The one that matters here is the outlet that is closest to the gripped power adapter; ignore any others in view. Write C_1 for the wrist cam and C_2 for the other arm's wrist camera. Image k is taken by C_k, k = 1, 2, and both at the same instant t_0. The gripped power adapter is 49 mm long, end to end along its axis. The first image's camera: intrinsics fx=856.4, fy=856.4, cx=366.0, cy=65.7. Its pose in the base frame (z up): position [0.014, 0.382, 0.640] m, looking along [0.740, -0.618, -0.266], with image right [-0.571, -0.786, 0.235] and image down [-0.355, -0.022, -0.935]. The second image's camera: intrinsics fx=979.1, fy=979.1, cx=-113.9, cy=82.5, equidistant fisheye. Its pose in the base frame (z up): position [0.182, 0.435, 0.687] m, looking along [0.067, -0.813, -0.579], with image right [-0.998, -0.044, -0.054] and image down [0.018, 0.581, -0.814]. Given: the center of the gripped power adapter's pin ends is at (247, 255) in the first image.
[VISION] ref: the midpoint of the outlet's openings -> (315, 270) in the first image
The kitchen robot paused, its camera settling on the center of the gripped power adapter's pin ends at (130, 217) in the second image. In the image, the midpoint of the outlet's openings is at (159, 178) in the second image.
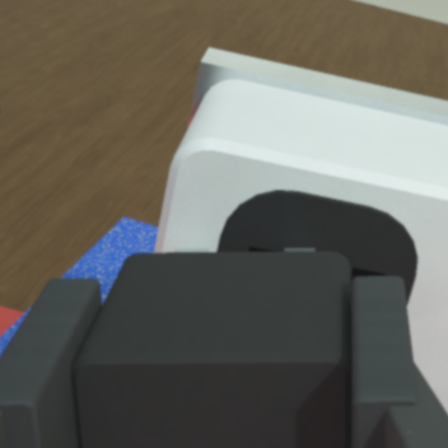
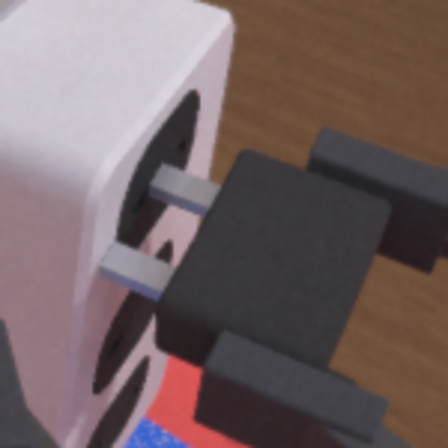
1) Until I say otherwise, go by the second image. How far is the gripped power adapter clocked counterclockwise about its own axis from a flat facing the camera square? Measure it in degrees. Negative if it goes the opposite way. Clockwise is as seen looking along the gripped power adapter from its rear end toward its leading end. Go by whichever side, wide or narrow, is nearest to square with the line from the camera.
-32.2
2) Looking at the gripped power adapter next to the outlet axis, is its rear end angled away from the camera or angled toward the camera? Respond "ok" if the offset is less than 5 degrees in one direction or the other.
ok
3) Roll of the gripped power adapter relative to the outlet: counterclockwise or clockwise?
Counterclockwise
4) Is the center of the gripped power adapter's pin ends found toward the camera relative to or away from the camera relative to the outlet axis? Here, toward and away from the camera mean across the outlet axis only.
Toward
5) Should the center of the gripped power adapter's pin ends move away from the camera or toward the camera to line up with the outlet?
Away
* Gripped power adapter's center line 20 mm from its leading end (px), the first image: (235, 309)
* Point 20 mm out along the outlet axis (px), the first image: (312, 324)
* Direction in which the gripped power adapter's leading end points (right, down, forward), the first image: [-0.03, -0.28, 0.96]
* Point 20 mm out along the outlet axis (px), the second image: (244, 211)
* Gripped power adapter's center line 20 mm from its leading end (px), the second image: (219, 253)
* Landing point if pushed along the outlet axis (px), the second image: (129, 217)
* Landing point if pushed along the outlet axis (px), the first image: (247, 255)
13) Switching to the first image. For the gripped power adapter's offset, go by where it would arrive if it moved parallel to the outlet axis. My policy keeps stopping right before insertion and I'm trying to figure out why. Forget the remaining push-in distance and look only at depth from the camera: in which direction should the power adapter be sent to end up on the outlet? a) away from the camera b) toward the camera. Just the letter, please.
a
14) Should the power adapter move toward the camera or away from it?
away
